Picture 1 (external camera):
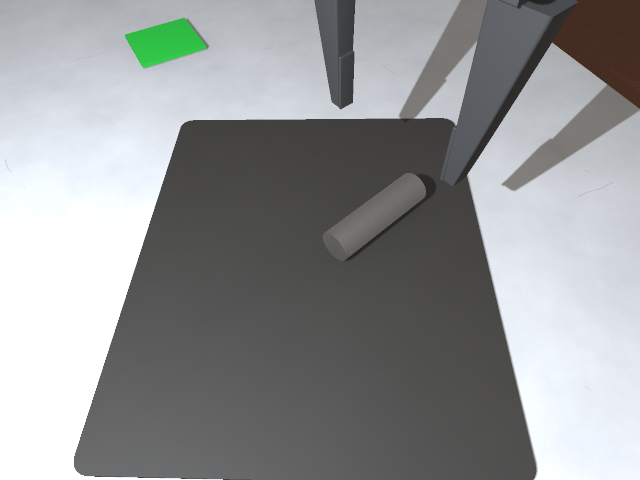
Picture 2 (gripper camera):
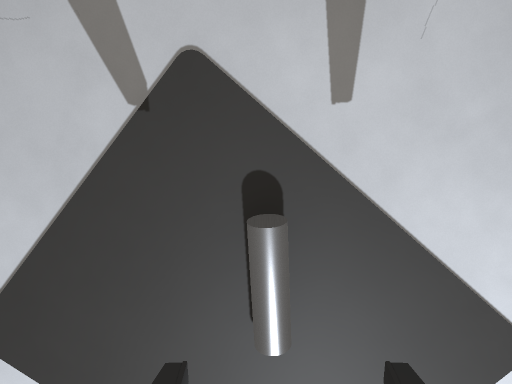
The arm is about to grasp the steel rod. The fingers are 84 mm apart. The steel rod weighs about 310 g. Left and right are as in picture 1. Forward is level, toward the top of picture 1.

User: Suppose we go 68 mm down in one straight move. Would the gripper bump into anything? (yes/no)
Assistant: no
